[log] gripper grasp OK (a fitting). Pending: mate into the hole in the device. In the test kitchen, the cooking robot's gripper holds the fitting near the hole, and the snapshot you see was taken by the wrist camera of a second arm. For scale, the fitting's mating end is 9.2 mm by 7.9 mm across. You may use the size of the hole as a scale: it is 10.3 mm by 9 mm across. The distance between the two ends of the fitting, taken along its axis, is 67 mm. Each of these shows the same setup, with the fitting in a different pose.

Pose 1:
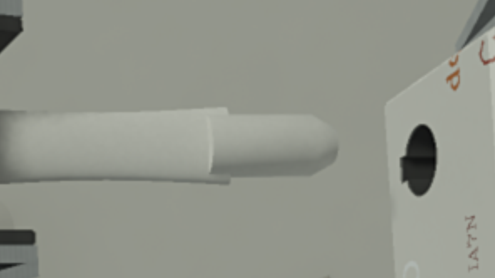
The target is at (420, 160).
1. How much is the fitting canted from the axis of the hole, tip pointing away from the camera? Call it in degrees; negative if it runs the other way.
0
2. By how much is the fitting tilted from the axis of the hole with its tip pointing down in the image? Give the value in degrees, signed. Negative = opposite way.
0
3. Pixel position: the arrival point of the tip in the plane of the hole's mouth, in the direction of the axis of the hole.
(412, 145)

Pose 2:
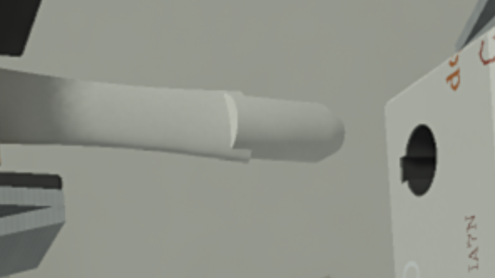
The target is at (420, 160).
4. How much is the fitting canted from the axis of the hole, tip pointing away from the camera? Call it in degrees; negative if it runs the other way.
11
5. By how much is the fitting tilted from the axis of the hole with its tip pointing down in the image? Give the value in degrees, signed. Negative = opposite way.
4
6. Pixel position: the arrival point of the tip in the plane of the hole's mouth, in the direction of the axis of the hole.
(395, 135)

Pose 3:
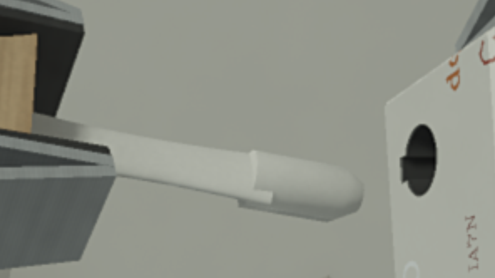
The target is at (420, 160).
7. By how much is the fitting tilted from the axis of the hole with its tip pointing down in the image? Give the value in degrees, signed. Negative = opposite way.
10
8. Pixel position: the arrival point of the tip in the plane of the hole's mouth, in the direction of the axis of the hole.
(361, 196)

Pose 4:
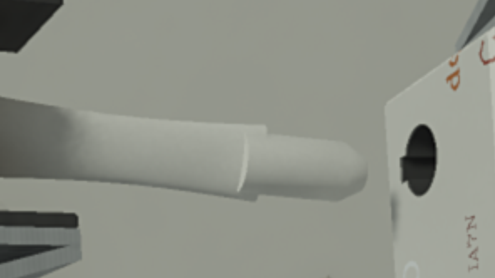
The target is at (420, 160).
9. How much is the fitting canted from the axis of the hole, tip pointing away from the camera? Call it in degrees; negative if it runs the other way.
1
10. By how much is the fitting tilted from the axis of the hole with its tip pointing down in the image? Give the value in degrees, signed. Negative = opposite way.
6
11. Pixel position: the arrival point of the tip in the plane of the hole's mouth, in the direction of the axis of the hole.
(408, 173)

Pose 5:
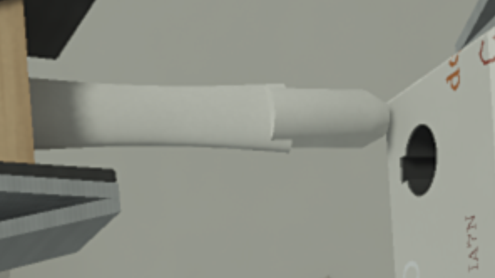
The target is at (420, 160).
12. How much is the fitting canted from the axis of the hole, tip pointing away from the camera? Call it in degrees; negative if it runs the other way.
0
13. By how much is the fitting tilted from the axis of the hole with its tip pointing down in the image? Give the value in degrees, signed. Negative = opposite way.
1
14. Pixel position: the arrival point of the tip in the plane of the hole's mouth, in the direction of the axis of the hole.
(388, 119)

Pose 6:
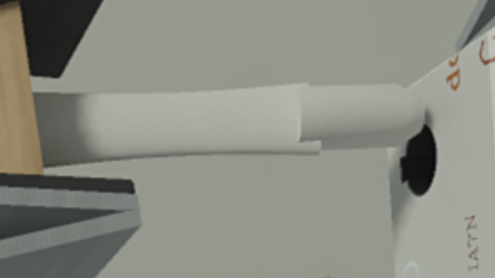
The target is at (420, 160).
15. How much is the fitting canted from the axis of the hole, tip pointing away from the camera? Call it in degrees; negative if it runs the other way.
1
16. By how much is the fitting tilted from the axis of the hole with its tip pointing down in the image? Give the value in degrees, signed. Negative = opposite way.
-2
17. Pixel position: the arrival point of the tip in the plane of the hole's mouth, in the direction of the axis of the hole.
(430, 115)

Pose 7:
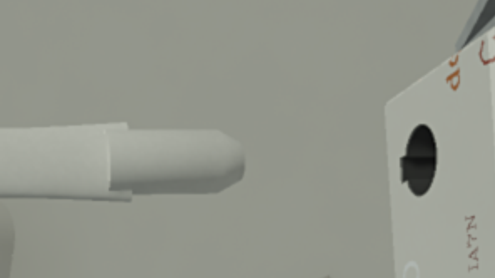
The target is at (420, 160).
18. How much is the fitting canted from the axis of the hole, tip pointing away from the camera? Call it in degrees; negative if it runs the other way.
0
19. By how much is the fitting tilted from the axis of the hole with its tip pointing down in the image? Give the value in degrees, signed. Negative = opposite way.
0
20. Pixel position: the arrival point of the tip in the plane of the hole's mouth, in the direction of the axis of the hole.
(420, 160)

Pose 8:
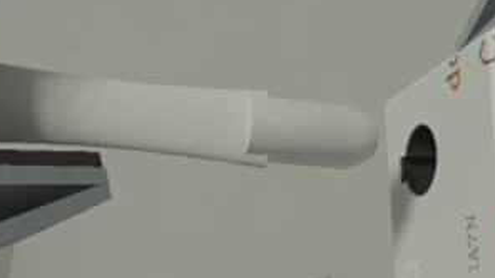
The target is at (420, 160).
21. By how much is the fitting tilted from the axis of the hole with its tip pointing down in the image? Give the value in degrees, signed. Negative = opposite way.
5
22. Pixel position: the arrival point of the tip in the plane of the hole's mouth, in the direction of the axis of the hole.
(428, 140)
